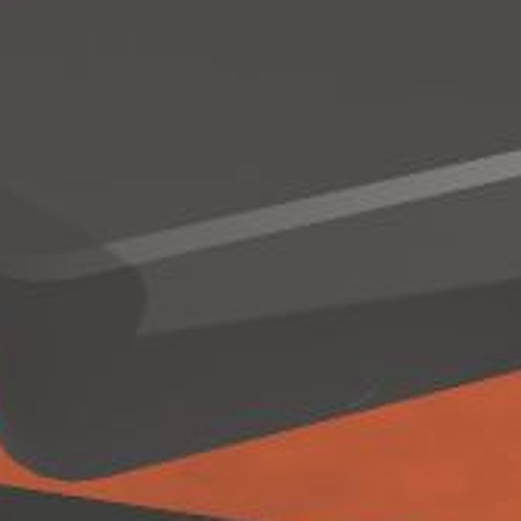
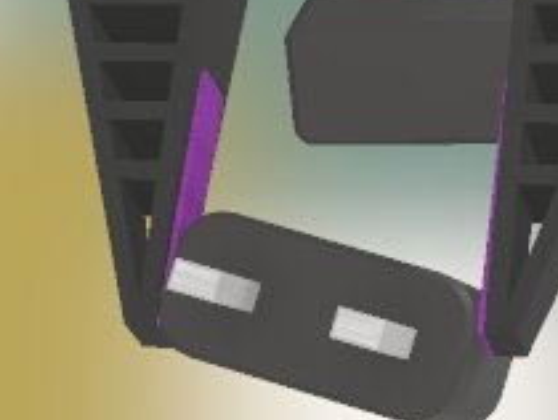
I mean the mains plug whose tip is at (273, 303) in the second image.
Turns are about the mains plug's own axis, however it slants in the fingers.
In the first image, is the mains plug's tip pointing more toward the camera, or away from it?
away

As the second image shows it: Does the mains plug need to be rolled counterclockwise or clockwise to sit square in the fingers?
counterclockwise

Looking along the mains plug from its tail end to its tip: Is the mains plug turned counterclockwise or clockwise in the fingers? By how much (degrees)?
counterclockwise, 15°

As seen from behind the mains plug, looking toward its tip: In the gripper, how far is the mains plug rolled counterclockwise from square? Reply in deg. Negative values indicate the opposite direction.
15
